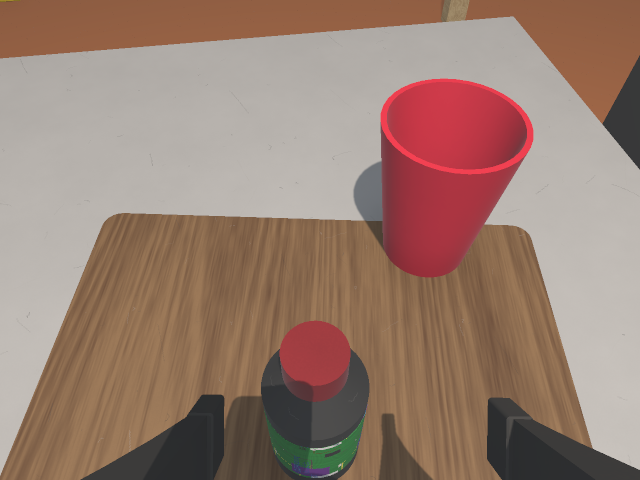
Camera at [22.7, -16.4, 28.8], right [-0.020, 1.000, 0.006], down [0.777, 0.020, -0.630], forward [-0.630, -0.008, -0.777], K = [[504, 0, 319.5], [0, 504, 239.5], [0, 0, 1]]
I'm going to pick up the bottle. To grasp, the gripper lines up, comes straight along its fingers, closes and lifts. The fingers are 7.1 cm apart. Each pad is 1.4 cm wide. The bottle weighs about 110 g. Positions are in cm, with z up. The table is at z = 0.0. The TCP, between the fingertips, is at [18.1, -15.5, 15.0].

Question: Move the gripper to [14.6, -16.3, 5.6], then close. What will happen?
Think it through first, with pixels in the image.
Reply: Open fingertips: [246, 420] and [401, 421]
Their height above the table: 5.6 cm
Way in: clear.
The fingers overlap it by 2.5 cm from their tips.
Width at the pads: 4.7 cm
Once gripped, the pads press on it about 15° from head-on.
Weight: about 110 g
Center of mass: [315, 408]
The pads can hold that.
Answer: It's held firmly, and lifts cleanly.

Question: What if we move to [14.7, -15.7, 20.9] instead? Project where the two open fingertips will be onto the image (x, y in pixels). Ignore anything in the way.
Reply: [196, 185] and [515, 188]

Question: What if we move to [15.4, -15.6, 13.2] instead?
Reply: [237, 362] and [451, 365]
